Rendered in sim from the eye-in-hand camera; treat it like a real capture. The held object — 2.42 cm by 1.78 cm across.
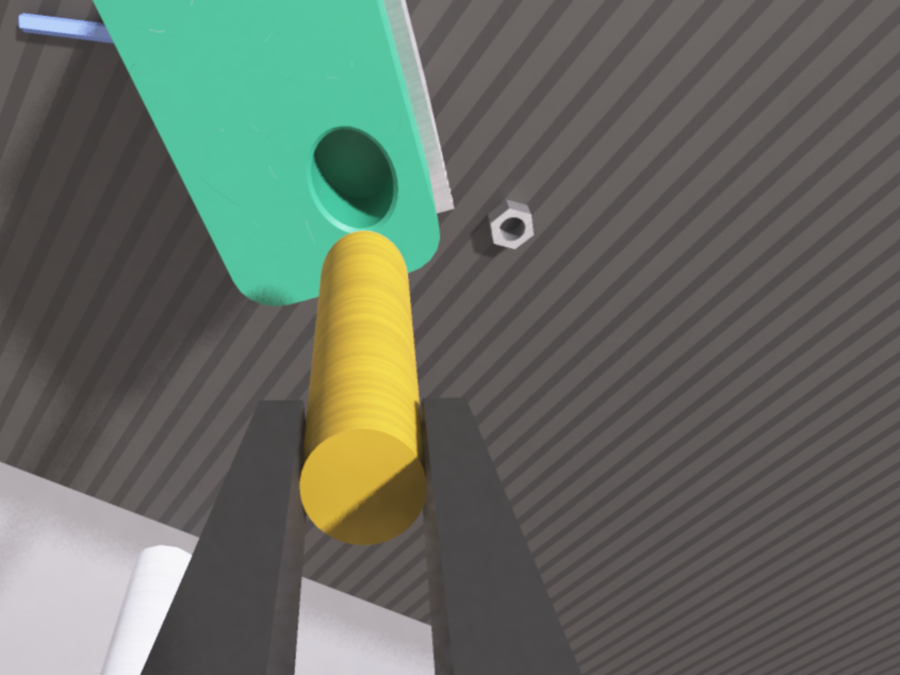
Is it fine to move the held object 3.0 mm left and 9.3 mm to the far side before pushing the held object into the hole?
Not yet. That move goes the wrong way. Roll the held object 16° counterclockwise, as seen from its tail end. Move the held object 3.0 mm left and 9.3 mm to the near side. Then guide it straight in.
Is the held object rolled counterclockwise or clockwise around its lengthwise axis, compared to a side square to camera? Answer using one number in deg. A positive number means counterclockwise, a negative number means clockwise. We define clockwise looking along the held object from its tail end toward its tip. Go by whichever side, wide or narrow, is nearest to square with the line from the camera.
1
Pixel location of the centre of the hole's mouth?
(352, 182)
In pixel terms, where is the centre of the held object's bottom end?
(364, 284)
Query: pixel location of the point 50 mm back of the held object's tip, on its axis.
(363, 464)
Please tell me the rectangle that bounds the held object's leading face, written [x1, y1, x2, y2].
[320, 231, 407, 331]
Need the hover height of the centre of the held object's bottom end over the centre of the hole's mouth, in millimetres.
28.6 mm
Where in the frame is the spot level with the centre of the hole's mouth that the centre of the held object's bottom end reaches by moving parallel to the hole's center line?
(364, 220)
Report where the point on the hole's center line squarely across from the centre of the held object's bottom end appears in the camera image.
(350, 243)
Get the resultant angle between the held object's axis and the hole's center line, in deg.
0°
